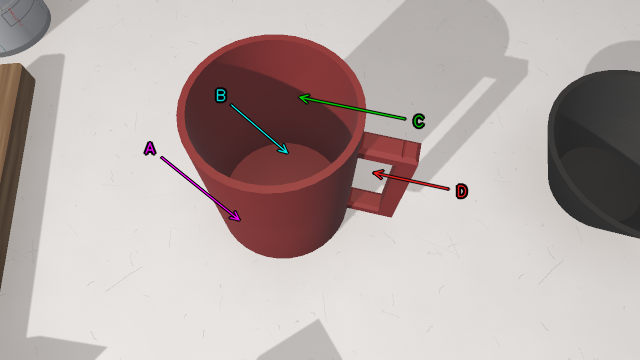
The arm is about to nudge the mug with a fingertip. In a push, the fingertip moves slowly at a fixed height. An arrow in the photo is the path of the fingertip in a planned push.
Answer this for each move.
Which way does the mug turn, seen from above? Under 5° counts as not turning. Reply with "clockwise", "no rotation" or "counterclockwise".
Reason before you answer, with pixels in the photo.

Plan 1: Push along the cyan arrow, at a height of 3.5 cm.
Center of mass: [290, 168]
Path: [231, 104] to [286, 152]
Looking along the push, its line passes 0.9 cm left of the center of mass.
Pushing on the left turns it clockwise.
Answer: clockwise
